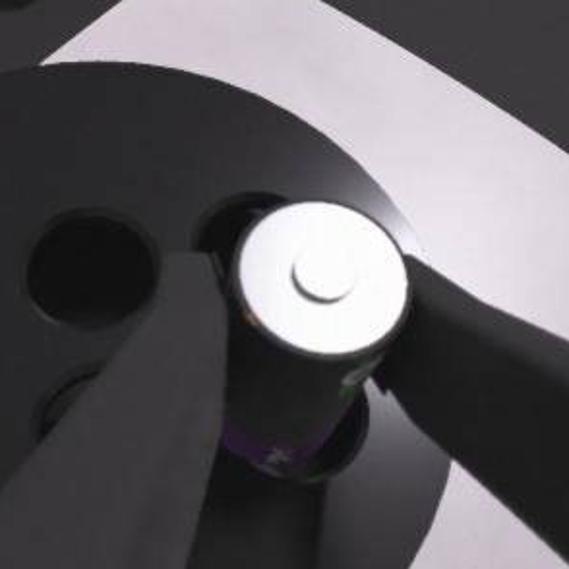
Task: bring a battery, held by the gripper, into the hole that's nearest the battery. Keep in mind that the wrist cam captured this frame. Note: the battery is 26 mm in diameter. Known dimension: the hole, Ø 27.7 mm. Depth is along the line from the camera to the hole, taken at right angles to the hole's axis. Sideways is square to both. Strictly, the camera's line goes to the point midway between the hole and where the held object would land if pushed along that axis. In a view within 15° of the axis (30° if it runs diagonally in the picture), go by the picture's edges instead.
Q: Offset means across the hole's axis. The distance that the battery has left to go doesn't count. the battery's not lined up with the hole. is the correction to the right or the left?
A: to the right

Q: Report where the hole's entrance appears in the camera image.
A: (295, 410)

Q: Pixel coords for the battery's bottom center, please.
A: (271, 401)

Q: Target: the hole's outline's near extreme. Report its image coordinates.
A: (266, 470)

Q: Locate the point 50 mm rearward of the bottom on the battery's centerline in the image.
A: (324, 274)

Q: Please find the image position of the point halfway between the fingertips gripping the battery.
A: (290, 309)

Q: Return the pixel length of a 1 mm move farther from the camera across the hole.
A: 4.7

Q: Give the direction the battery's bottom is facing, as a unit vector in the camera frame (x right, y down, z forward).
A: [0.00, 0.49, 0.87]

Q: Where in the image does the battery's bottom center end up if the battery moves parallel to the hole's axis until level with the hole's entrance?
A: (268, 409)

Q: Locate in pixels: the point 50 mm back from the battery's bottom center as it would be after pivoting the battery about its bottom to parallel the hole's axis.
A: (324, 274)
